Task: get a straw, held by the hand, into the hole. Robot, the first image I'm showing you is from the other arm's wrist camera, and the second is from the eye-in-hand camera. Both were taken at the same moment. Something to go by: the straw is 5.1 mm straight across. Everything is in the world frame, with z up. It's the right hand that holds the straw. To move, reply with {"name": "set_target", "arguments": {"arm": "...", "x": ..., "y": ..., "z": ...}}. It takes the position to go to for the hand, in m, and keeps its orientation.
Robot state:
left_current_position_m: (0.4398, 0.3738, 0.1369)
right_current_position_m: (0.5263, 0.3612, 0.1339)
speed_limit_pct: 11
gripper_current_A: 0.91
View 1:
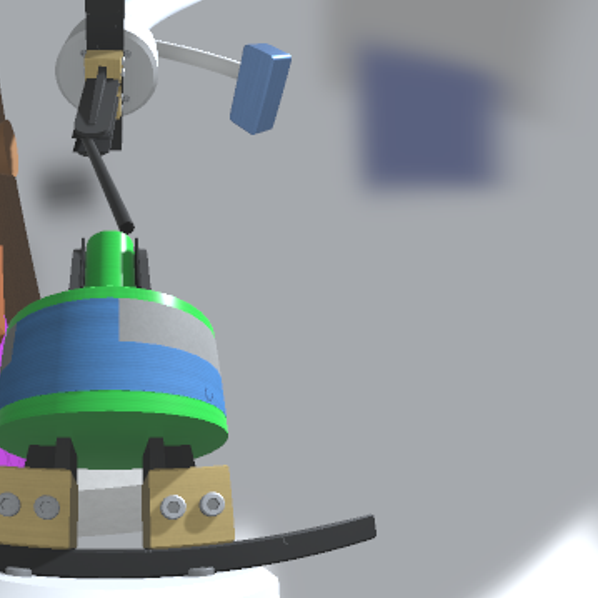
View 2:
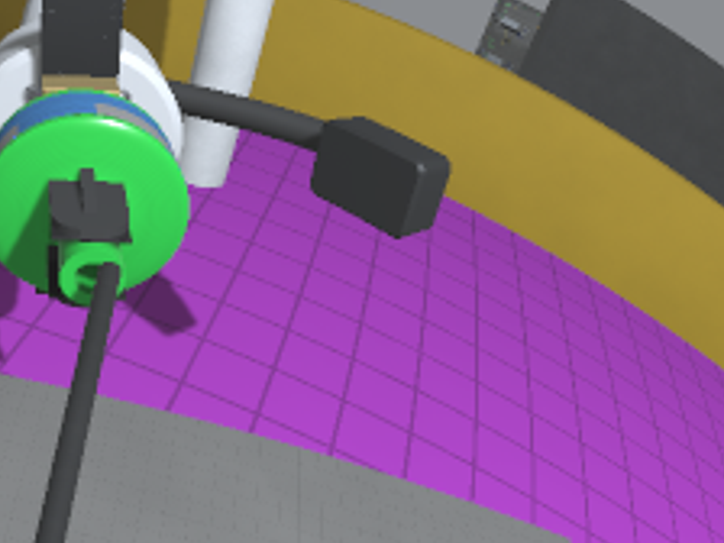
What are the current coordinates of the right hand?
(0.5263, 0.3612, 0.1339)
